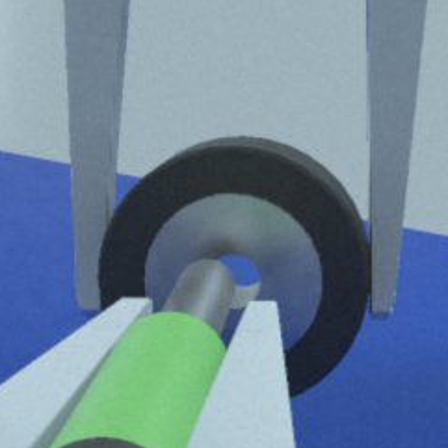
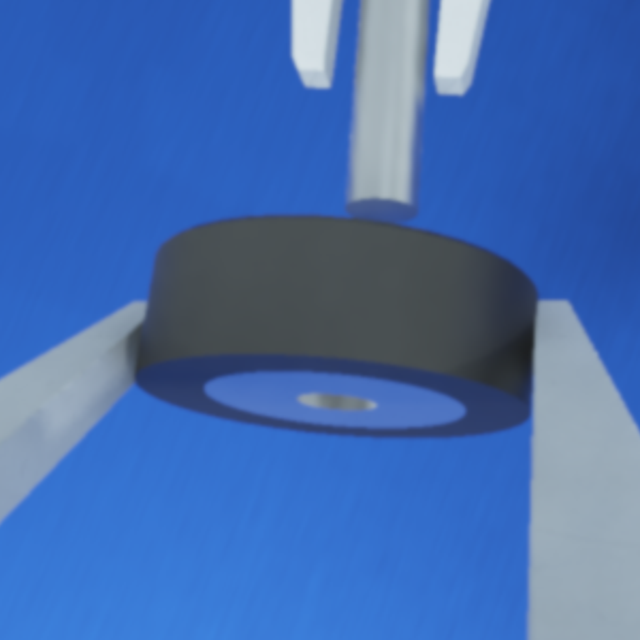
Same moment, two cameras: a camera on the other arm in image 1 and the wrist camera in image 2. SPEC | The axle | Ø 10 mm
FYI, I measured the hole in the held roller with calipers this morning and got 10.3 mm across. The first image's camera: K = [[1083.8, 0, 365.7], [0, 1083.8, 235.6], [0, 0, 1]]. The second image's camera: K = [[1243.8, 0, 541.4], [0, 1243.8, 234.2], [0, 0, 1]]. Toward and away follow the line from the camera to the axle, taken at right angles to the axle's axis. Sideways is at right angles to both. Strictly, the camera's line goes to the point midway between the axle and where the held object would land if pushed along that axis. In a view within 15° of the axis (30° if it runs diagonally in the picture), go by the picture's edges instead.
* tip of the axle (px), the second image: (381,211)

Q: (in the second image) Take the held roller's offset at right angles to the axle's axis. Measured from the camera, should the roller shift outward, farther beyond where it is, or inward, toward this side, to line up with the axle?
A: Inward

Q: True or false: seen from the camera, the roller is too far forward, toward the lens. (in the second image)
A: False
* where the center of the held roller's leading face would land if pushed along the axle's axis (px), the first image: (228,294)
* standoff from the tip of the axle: 0.0092 m

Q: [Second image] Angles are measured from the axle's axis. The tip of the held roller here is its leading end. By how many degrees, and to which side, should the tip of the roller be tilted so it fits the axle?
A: 2° to the left
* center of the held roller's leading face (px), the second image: (350,278)
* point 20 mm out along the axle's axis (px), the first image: (218,261)
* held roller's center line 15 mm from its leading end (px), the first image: (242,263)
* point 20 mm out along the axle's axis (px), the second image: (372,354)
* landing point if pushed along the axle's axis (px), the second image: (355,214)

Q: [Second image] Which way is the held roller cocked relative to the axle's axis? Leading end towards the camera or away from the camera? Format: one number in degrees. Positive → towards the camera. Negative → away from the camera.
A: 1
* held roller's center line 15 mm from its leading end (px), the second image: (338,387)

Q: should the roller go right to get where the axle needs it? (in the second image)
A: yes
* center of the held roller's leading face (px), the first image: (233,282)
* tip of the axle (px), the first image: (207,286)
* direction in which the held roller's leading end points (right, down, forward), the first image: [-0.01, 0.20, -0.98]

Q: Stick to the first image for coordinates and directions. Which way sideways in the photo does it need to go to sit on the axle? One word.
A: left

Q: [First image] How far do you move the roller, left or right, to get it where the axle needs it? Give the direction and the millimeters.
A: 4.1 mm left
